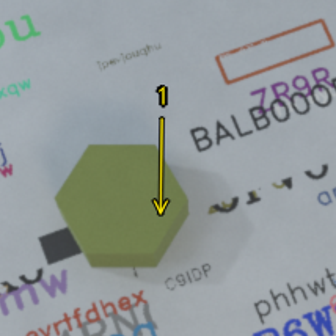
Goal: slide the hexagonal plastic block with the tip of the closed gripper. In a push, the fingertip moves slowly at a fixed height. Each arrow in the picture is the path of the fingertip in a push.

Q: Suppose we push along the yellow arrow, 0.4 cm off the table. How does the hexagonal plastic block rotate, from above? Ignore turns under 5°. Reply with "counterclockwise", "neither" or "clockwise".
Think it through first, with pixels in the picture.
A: The push goes from [161, 118] to [160, 213].
In the picture, it goes mostly down.
The center of mass is at [122, 206]. Projected to the push's height, it's at [124, 211].
The push's line passes right of the center of mass.
Pushing down, right of the center of mass, turns it clockwise.
Answer: clockwise
